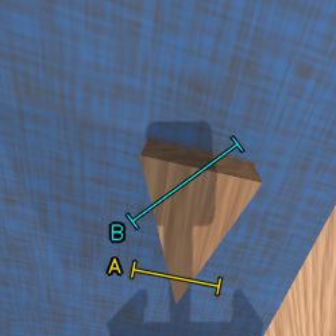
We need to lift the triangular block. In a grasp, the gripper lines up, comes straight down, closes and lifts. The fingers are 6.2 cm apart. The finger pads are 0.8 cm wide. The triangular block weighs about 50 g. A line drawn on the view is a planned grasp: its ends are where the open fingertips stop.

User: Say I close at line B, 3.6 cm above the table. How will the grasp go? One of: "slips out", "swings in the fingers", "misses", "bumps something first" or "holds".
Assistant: misses
